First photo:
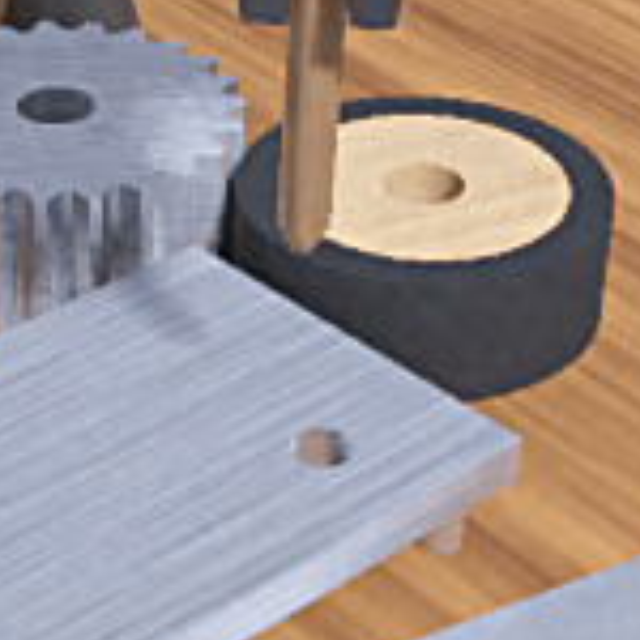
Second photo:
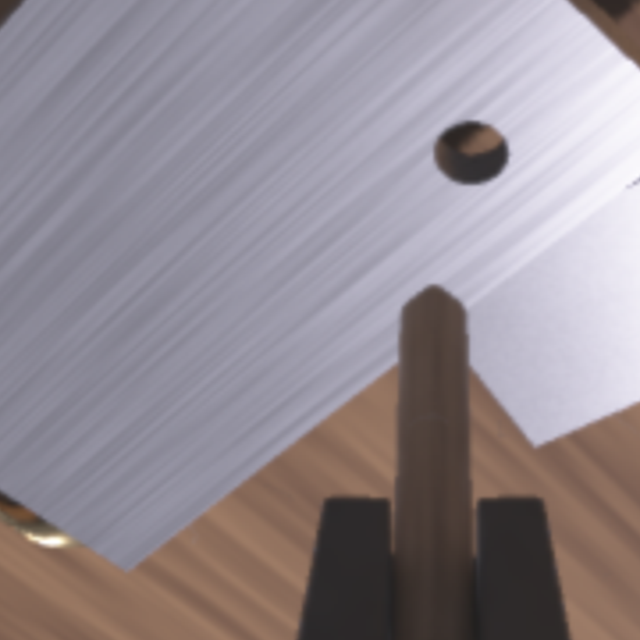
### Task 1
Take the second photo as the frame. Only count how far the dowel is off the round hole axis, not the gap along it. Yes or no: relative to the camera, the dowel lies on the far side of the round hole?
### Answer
No
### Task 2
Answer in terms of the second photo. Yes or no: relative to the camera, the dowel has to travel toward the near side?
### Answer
No
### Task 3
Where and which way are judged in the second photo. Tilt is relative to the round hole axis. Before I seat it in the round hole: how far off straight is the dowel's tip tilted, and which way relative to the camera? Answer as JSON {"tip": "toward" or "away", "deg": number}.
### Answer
{"tip": "toward", "deg": 2}
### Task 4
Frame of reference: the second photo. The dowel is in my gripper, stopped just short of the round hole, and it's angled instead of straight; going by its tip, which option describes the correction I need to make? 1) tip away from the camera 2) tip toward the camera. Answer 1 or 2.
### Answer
1
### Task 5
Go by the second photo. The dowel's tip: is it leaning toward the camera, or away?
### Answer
toward
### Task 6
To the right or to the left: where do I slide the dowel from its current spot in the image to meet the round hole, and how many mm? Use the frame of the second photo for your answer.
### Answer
To the right, 3 mm
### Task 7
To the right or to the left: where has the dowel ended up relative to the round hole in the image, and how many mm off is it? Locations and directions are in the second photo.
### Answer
To the left, 3 mm
